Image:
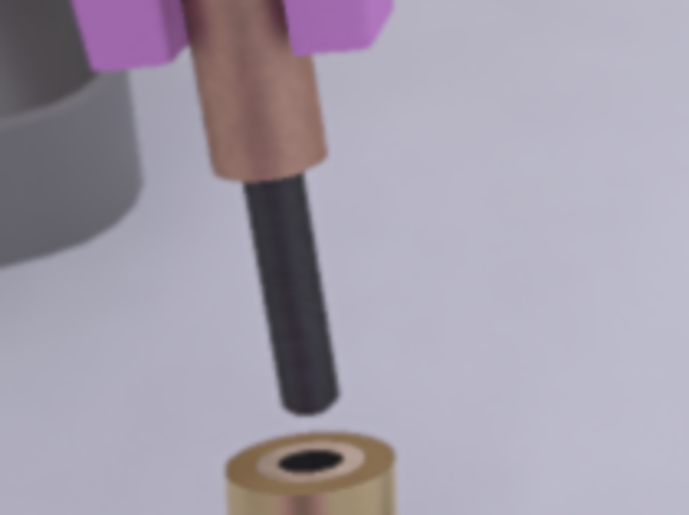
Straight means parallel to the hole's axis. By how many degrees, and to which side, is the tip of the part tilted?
6° to the right
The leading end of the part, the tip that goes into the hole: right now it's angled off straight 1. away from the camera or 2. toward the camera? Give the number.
1
